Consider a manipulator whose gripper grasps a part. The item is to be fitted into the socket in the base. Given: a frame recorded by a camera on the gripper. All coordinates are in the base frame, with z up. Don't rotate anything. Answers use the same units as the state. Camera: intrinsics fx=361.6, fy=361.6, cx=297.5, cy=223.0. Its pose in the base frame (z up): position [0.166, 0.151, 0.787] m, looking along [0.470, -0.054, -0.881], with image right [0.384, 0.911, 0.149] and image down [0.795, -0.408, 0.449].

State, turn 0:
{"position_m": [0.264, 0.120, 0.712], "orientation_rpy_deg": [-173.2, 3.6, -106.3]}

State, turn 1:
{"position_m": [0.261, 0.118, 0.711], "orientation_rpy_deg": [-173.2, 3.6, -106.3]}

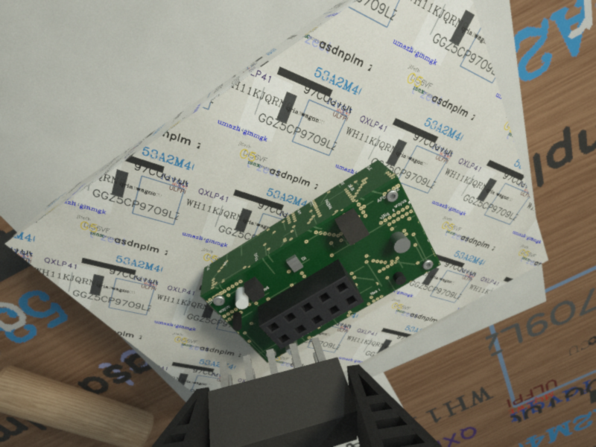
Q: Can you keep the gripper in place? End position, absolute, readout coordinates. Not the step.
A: [0.261, 0.118, 0.711]
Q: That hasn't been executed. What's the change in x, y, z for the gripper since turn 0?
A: [-0.003, -0.002, -0.001]
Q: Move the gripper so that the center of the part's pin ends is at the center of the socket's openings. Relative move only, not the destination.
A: [0.006, 0.017, -0.019]
